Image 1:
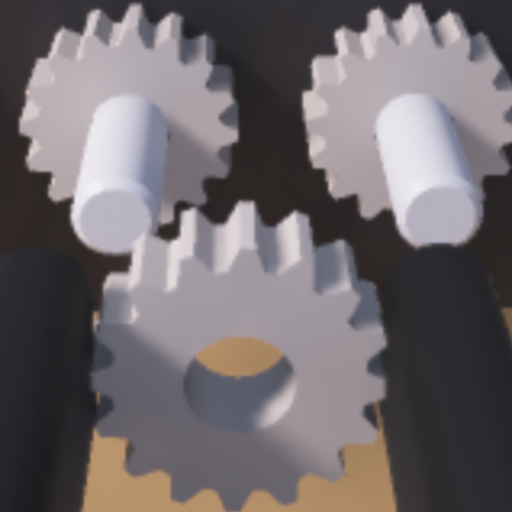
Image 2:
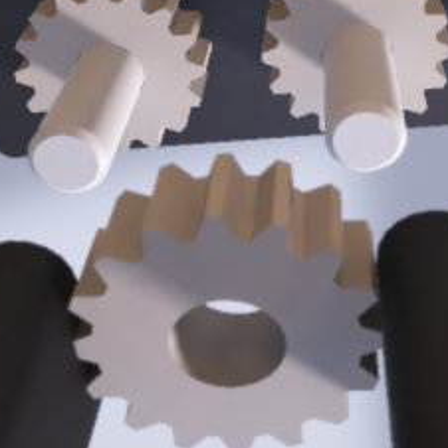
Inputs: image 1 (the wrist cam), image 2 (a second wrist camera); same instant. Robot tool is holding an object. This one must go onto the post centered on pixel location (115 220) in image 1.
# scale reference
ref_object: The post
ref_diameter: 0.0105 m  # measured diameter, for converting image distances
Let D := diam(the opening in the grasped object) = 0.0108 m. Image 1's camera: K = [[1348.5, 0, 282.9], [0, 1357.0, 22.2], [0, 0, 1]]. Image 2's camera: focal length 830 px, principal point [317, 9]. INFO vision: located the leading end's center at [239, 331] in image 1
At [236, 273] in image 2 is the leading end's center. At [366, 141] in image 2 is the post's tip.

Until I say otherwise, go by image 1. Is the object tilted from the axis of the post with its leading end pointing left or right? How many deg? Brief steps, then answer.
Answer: Leading end at [239, 331]
10 mm back along its center line: [240, 389]
If it were straight, that would be at [239, 390]
The difference has a component of 0.1 px left
At about 10.42 px/mm, that's 0.1 / 10.42 = 0.0 mm
Its rear end leans asin(0.0 / 10) = 0° that way
=> 0 degrees
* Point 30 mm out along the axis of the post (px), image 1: [91, 371]
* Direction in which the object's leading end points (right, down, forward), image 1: [-0.04, -0.33, 0.94]
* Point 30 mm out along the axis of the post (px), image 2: [383, 313]
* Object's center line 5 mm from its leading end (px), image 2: [232, 309]
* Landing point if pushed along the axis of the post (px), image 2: [252, 148]
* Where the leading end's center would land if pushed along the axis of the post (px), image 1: [237, 220]

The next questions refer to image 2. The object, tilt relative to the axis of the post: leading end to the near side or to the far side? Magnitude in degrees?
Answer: Near side, 1 degree
